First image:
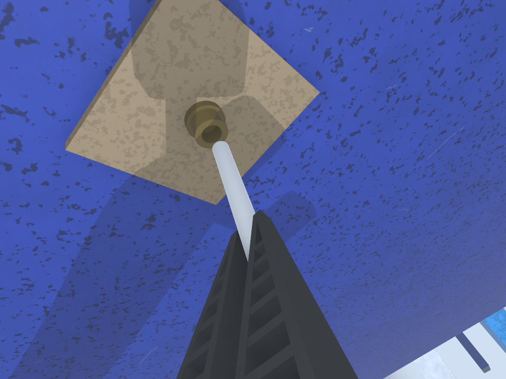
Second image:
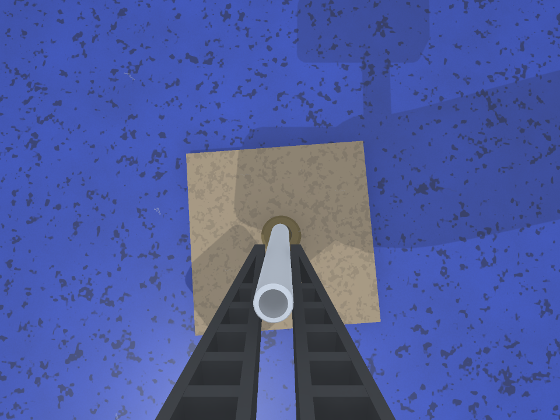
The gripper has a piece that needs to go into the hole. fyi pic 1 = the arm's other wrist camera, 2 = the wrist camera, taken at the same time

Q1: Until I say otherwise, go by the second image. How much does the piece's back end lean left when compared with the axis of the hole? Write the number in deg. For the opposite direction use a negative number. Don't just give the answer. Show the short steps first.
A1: Leading end at (280, 232)
50 mm back along its center line: (278, 250)
If it were straight, that would be at (279, 226)
The difference has a component of 1.5 px left
At about 2.66 px/mm, that's 1.5 / 2.66 = 0.6 mm
Its back end leans asin(0.6 / 50) = 1° that way, so its leading end points right
Answer: 1

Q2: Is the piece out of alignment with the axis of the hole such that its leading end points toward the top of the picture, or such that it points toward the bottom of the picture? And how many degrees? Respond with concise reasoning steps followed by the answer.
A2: Leading end at (280, 232)
50 mm back along its center line: (278, 250)
If it were straight, that would be at (279, 226)
The difference has a component of 23.7 px toward the bottom of the picture
At about 2.66 px/mm, that's 23.7 / 2.66 = 8.9 mm
Its back end leans asin(8.9 / 50) = 10° that way, so its leading end points toward the top of the picture
Answer: Up, 10 degrees

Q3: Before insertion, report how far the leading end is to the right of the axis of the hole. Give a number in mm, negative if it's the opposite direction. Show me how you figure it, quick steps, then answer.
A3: Leading end at (280, 232), hole at (281, 234)
Gap along the axis ≈ 12.9 mm
Pushed straight in, it lands at (280, 233)
Its miss has a component of 1.0 px left
Scale that way ≈ 1.85 px/mm
Offset = 1.0 / 1.85 = 0.5 mm
Answer: -0.5
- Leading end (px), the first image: (220, 148)
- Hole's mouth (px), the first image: (211, 134)
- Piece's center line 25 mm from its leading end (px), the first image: (230, 175)
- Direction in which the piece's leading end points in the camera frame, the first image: [-0.25, -0.59, 0.77]
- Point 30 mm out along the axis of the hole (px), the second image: (281, 232)
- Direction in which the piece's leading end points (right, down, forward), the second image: [0.01, -0.08, 1.00]
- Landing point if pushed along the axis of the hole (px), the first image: (213, 134)

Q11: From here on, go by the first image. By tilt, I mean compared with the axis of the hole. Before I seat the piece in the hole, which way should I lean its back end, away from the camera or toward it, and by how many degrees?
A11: Away from the camera, by 10 degrees.

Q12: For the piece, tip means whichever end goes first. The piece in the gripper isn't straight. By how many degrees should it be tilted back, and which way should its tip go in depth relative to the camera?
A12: 10°, tip toward the camera
